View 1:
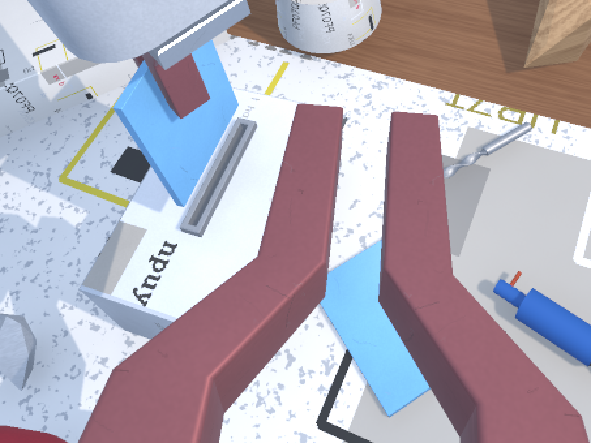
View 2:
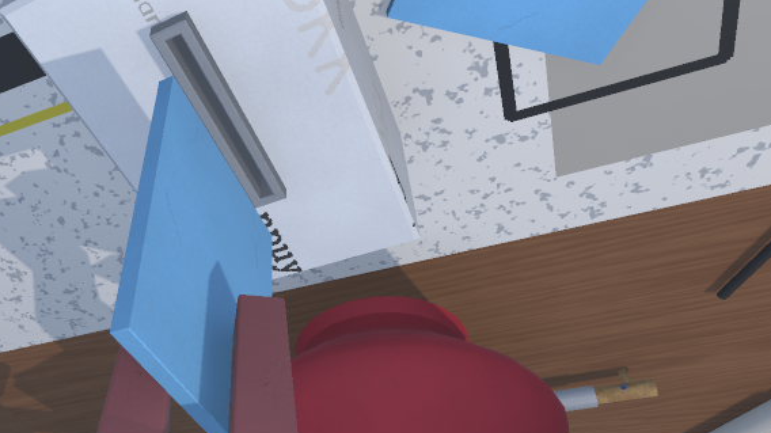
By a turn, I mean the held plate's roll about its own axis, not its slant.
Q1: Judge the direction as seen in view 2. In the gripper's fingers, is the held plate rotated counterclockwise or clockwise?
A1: Counterclockwise

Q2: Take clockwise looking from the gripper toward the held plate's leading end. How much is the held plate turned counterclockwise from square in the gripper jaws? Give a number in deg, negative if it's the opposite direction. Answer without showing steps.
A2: 30.1

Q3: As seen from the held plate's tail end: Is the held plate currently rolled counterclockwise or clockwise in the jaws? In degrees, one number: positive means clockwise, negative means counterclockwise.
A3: -30.1
